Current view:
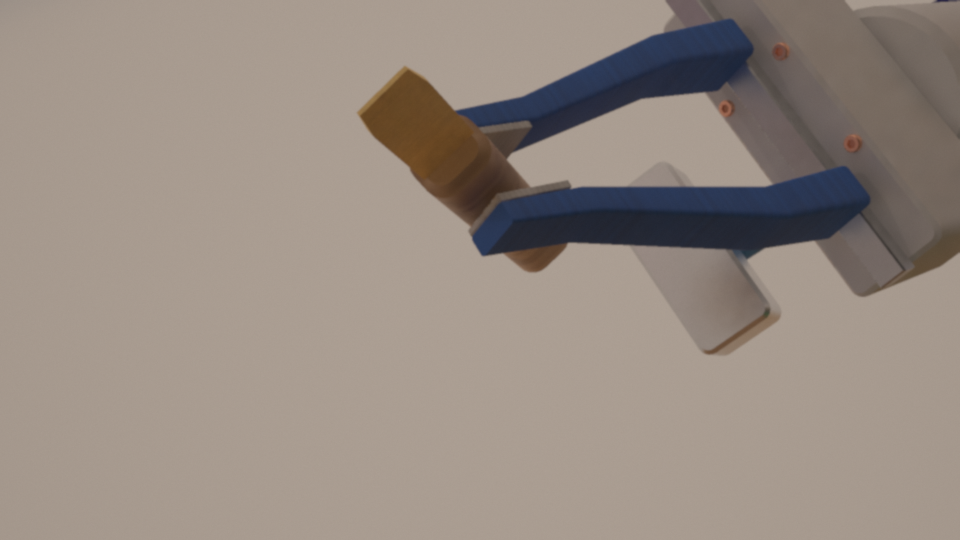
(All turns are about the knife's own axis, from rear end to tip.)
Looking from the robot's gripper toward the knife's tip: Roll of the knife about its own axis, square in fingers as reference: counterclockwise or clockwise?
clockwise
